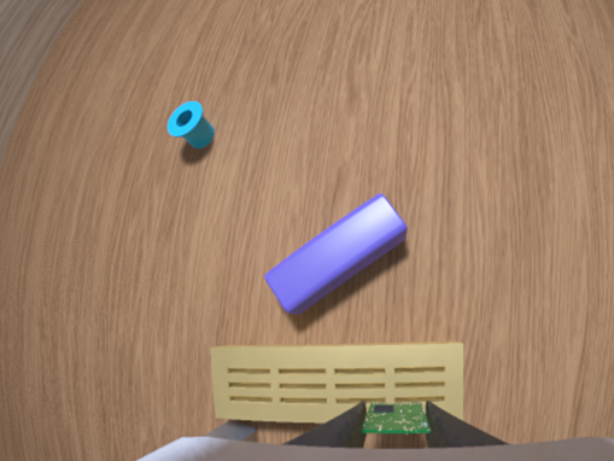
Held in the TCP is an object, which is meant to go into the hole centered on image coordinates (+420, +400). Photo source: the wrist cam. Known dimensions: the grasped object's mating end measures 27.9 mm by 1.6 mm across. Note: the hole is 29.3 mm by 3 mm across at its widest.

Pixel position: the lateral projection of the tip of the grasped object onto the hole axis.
(421, 405)
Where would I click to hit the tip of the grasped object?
(395, 404)
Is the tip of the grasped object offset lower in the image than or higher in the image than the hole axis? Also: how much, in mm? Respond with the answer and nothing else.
Higher, 0.8 mm
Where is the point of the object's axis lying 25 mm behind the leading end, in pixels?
(395, 415)
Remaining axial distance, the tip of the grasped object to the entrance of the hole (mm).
Can't tell exactly from nearly end-on: probably 1 to 23 mm. A look from the side would help.
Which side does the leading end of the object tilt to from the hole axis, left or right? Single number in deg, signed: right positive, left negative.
0.0
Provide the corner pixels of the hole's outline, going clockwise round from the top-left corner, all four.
(395, 398), (444, 396), (444, 401), (395, 403)
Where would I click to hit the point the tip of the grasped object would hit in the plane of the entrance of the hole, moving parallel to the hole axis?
(395, 398)
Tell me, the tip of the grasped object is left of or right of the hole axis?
Left
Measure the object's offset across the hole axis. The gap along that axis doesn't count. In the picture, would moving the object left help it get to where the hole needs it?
No
